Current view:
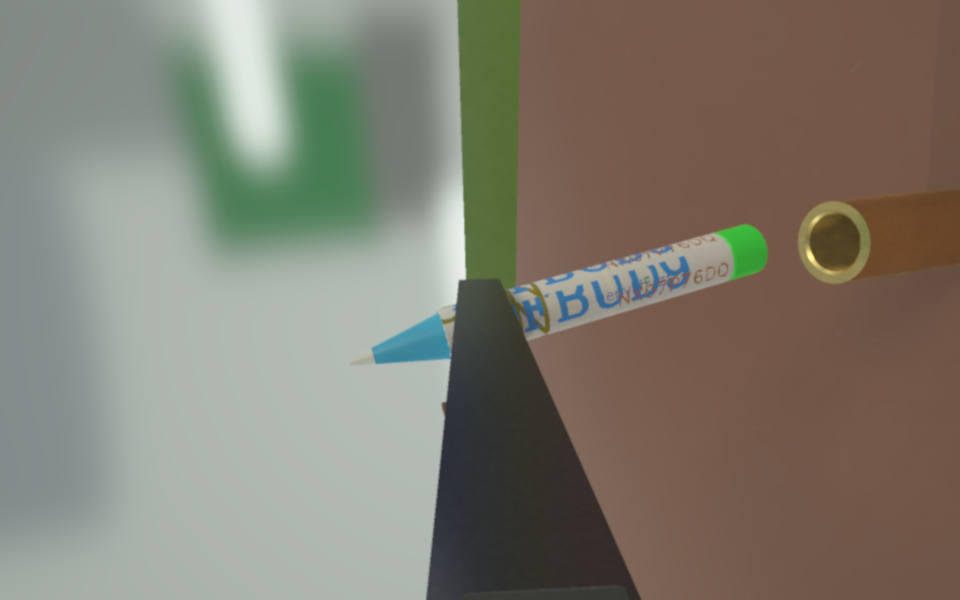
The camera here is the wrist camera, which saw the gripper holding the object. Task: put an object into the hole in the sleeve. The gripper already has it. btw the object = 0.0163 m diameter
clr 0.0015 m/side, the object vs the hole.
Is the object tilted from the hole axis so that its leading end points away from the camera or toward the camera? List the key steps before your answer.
If it were straight, the object would be seen about 50° from end-on
It's seen about 52° from end-on
Its rear end leans 52 - 50 = 2° away from the camera, so its leading end points toward the camera
=> Toward
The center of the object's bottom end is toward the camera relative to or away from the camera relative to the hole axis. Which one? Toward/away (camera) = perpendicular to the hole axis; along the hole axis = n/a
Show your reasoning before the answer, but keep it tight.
Leading end at (751, 248), hole at (831, 242)
Gap along the axis ≈ 28.0 mm
Pushed straight in, it lands at (821, 239)
Its miss has a component of 9.7 px away from the camera
Scale that way ≈ 2.57 px/mm
Offset = 9.7 / 2.57 = 3.8 mm
=> Away
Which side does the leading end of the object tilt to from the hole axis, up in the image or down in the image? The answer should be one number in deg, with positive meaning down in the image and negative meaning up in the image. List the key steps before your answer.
Leading end at (751, 248)
50 mm back along its center line: (614, 287)
If it were straight, that would be at (613, 265)
The difference has a component of 21.9 px down in the image
At about 3.22 px/mm, that's 21.9 / 3.22 = 6.8 mm
Its rear end leans asin(6.8 / 50) = 8° that way, so its leading end points up in the image
=> -8
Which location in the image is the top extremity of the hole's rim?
(828, 213)
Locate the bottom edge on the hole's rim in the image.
(834, 271)
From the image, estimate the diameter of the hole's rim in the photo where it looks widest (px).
58 px
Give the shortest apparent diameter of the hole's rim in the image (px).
51 px
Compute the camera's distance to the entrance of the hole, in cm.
21.3 cm
